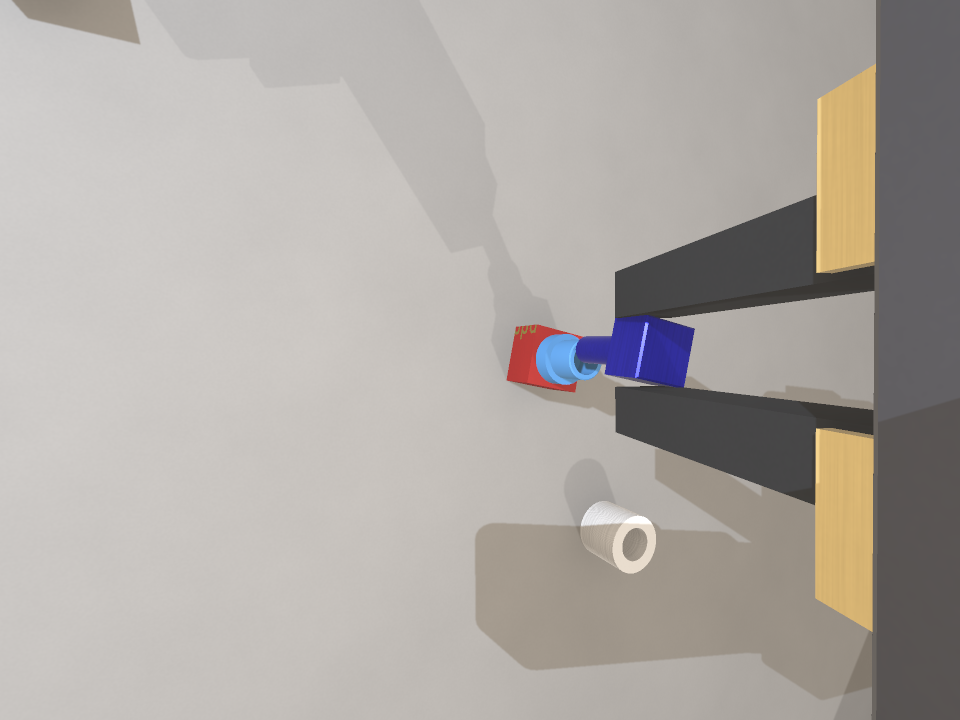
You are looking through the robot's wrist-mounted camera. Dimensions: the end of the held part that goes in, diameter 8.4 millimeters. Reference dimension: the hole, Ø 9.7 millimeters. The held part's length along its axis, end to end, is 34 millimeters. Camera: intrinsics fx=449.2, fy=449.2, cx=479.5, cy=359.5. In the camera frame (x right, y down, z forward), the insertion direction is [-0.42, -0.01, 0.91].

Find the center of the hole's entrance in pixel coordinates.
[586, 359]
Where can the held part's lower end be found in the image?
[586, 349]
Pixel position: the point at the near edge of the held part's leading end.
[576, 349]
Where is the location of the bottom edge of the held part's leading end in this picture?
[586, 361]
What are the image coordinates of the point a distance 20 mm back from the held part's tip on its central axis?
[629, 351]
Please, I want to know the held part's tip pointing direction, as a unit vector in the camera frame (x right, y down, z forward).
[-0.36, -0.04, 0.93]
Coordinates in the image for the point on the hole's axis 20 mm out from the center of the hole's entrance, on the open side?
[633, 360]
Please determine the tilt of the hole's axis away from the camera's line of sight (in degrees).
38
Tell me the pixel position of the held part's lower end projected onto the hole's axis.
[587, 359]
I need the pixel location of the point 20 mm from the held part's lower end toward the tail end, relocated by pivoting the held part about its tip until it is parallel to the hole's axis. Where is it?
[633, 348]
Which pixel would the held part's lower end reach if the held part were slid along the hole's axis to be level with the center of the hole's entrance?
[585, 349]
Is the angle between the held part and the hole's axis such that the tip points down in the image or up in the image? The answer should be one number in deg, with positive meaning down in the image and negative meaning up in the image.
-2
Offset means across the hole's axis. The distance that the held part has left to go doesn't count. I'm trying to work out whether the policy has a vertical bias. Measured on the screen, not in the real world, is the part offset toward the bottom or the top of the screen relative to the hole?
Top
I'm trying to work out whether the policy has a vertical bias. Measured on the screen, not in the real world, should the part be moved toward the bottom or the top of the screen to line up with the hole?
Bottom
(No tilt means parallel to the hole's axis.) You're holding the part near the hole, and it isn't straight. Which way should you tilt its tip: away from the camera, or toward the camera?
toward
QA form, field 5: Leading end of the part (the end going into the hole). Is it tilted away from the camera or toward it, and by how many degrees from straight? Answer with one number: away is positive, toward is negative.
4°
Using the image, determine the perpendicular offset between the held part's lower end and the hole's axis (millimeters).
3.2
